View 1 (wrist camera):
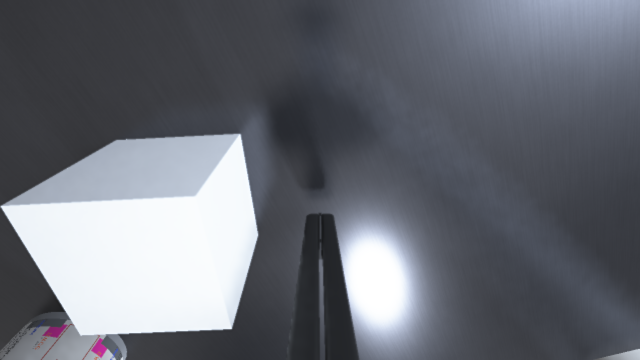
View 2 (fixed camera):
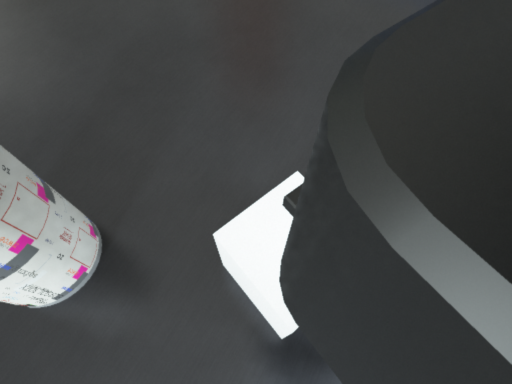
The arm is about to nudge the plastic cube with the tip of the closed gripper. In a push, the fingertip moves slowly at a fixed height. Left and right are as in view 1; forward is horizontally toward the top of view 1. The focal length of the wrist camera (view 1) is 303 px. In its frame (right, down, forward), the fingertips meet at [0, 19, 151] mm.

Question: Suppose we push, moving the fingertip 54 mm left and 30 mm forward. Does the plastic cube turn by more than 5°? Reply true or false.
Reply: true

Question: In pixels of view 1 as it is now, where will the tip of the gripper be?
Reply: [201, 163]

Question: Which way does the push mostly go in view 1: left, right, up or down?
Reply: left

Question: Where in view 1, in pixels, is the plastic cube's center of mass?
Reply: [168, 224]

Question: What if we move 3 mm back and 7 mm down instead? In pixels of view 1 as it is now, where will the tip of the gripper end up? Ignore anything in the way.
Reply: [319, 215]

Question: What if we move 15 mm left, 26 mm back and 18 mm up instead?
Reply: [290, 282]

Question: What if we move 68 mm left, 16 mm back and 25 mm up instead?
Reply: [167, 280]
